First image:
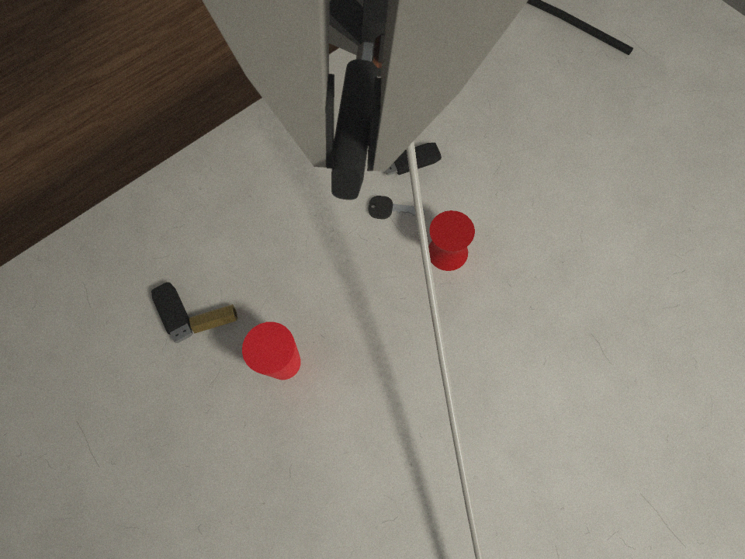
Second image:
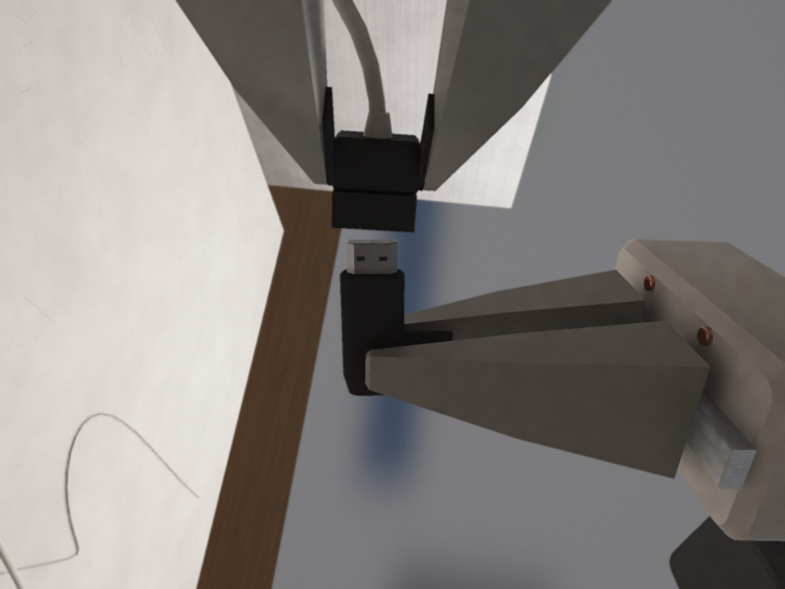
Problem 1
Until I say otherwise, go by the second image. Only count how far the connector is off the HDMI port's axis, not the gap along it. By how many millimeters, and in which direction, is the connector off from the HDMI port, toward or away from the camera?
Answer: 5.3 mm toward the camera

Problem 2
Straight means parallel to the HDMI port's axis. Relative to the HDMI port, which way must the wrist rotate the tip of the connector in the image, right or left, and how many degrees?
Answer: Right, 4 degrees

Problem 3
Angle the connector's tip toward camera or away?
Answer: toward

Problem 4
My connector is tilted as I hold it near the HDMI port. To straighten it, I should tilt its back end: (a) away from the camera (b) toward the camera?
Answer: a
